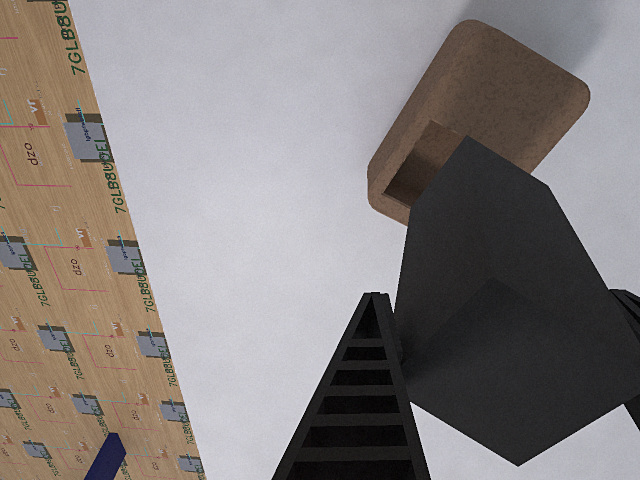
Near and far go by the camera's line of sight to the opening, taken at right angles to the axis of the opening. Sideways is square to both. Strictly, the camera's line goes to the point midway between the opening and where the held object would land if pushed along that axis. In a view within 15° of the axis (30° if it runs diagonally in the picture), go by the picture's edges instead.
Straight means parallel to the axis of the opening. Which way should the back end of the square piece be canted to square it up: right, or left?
It should be canted right.
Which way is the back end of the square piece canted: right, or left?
It's canted left.
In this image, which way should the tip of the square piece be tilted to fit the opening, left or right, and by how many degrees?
Left, 6.2 degrees
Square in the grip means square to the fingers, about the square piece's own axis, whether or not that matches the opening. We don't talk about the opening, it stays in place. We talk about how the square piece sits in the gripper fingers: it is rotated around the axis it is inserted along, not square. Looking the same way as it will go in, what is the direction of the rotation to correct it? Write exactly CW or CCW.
CCW
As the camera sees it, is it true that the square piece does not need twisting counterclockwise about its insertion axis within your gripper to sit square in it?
No
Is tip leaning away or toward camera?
away
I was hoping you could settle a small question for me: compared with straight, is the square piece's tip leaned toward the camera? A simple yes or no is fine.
No
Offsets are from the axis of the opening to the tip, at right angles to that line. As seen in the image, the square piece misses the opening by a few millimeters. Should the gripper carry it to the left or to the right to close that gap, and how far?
To the left, 9 mm
